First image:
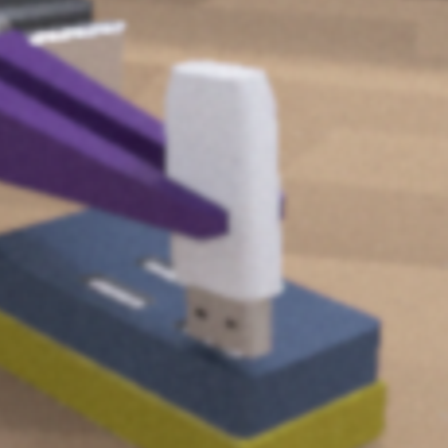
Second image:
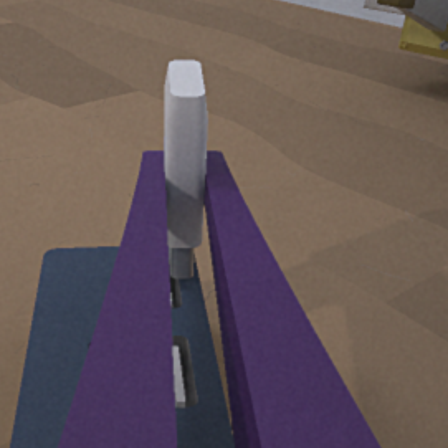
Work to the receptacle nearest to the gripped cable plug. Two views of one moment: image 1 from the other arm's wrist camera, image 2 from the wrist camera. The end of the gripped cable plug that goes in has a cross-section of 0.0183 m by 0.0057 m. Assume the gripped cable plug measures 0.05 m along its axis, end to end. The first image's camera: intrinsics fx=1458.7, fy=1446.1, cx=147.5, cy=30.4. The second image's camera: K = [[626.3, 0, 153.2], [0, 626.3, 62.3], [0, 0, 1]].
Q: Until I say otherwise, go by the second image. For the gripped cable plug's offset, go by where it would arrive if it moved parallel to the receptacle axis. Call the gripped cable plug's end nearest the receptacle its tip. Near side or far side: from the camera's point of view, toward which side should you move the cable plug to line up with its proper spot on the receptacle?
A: Near side
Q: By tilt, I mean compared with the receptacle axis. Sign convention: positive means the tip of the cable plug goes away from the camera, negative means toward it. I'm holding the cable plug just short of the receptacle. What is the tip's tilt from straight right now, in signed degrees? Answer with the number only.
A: 7
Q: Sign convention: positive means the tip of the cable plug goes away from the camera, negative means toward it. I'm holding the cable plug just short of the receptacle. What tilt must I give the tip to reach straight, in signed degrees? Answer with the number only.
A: -7
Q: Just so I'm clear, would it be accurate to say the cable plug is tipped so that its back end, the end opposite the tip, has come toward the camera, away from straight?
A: Yes
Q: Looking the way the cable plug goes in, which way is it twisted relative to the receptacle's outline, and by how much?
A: Clockwise, 4°
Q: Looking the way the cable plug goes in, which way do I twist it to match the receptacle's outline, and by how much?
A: Counterclockwise, 4°
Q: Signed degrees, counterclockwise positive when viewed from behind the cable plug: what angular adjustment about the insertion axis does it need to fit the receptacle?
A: +4
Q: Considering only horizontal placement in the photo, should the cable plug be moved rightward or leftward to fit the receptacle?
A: It should be moved leftward.
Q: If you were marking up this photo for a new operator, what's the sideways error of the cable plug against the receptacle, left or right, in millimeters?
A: Right, 4 mm
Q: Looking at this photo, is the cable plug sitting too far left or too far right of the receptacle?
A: It's sitting too far right.
